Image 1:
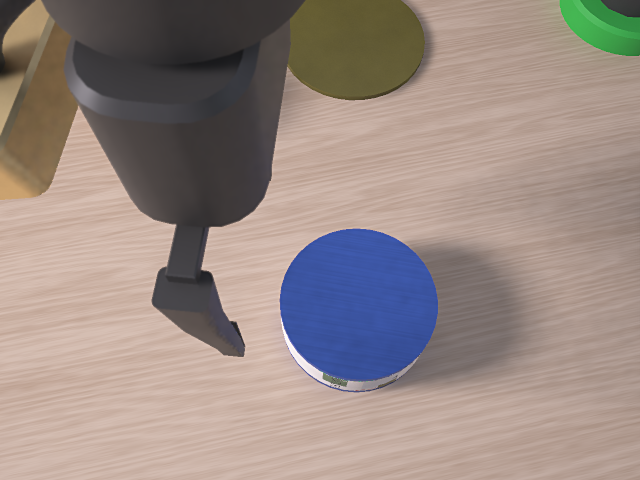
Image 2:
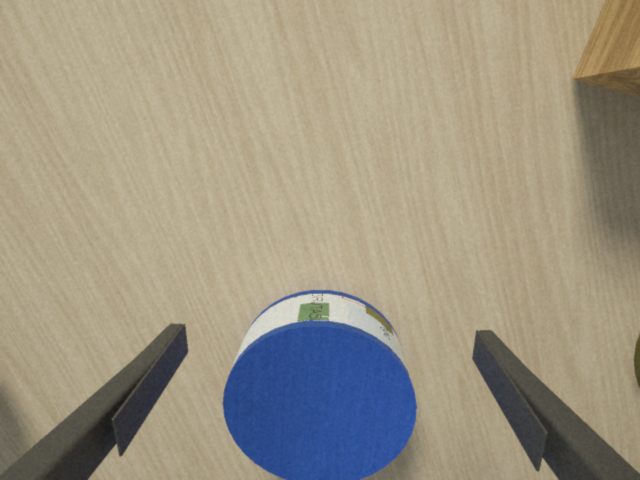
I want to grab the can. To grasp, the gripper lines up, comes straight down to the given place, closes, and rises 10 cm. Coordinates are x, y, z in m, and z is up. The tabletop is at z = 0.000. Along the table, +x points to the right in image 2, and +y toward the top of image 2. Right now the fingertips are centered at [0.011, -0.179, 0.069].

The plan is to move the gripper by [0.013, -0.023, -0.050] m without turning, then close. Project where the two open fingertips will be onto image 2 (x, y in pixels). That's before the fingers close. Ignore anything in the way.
[263, 322] and [459, 326]

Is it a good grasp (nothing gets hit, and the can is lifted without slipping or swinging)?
No.

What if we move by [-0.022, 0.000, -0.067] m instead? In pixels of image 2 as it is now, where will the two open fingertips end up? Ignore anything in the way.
[193, 261] and [377, 264]

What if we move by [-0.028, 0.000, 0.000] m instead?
[99, 336] and [381, 342]
